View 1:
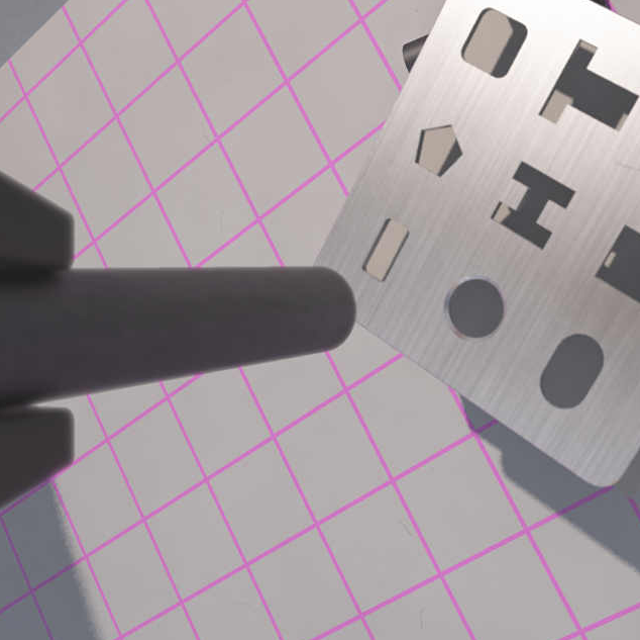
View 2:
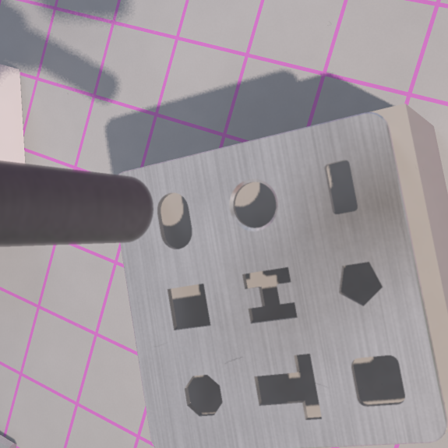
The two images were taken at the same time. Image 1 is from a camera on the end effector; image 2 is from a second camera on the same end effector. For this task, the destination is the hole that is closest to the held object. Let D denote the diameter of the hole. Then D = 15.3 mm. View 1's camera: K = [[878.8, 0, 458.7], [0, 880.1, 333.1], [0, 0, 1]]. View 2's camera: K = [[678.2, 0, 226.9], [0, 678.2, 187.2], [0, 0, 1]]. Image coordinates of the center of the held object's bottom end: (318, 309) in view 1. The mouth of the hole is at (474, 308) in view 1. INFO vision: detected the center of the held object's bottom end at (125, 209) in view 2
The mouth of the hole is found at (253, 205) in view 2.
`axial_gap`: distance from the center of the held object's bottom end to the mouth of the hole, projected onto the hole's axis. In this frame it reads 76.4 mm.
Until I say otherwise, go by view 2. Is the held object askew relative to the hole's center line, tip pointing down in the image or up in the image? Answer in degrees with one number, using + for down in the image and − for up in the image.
+2

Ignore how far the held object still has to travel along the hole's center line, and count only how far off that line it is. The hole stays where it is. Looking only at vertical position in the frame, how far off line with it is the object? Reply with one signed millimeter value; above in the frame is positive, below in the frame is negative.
-0.7 mm

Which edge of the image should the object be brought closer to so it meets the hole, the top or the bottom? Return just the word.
top

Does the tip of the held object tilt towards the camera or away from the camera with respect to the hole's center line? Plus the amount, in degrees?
2° towards

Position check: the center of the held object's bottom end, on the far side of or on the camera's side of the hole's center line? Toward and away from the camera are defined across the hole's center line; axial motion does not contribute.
far side
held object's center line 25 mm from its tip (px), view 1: (229, 317)
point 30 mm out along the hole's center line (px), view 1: (424, 308)
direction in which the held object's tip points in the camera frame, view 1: [0.39, -0.08, 0.92]
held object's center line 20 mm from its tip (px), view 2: (68, 206)
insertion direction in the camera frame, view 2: [0.41, 0.02, 0.91]
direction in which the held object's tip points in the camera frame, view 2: [0.44, 0.05, 0.90]
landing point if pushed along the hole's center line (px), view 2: (251, 207)
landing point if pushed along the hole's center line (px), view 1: (478, 308)
